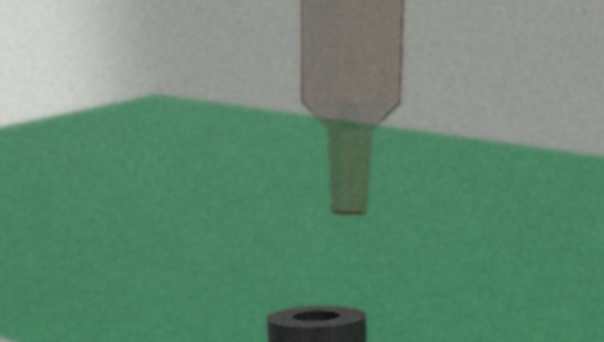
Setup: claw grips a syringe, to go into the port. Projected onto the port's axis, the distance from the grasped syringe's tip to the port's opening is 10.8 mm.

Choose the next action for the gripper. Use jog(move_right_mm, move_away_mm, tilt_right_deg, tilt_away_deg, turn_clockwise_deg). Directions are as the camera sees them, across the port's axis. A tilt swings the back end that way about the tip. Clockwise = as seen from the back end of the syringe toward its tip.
jog(-4.2, -6.3, -2, 0, 0)
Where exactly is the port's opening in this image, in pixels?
(316, 315)
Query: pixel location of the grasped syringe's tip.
(349, 212)
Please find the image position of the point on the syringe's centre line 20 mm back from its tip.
(351, 30)
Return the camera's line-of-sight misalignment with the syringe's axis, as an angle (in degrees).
84°
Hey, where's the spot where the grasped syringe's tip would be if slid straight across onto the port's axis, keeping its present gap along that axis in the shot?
(312, 220)
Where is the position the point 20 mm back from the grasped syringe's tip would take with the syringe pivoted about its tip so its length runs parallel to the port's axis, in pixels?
(344, 30)
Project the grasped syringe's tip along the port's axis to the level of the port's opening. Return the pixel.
(351, 303)
